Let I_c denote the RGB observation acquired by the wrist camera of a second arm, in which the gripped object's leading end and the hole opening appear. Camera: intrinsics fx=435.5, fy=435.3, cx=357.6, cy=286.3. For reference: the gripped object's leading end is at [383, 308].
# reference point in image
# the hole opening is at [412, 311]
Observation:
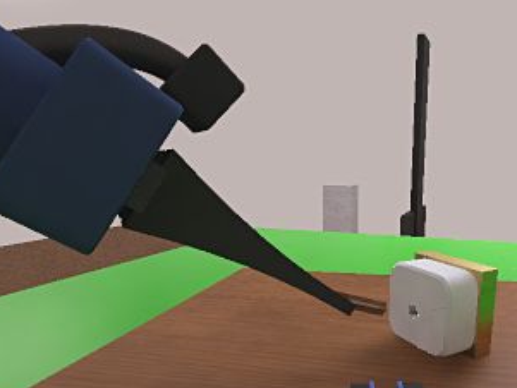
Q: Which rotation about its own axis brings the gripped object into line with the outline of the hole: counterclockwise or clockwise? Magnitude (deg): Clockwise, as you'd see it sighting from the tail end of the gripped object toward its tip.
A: Can't tell exactly from this view: probably between 11.0 degrees clockwise and 38.0 degrees counterclockwise. A closer look or another angle would help.
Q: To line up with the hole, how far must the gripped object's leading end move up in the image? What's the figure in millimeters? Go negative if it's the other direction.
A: -5
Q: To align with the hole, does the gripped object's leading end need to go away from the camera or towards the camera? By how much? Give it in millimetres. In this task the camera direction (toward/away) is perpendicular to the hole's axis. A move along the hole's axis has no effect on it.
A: towards, 9 mm
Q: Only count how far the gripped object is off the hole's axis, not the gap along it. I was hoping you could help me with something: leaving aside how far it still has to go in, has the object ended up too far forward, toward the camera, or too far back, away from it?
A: back
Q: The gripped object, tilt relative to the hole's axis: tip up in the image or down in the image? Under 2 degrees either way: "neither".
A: down
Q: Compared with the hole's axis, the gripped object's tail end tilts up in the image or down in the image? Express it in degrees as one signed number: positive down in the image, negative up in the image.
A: -18.1
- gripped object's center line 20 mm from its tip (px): [357, 303]
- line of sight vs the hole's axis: 53.2 degrees
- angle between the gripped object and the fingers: 15.7 degrees
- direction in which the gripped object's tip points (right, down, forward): [0.78, 0.20, 0.59]
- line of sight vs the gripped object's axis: 49.7 degrees
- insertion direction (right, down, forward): [0.85, -0.14, 0.51]
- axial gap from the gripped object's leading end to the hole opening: 14 mm
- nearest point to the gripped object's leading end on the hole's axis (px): [393, 315]
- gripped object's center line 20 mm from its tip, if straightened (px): [355, 314]
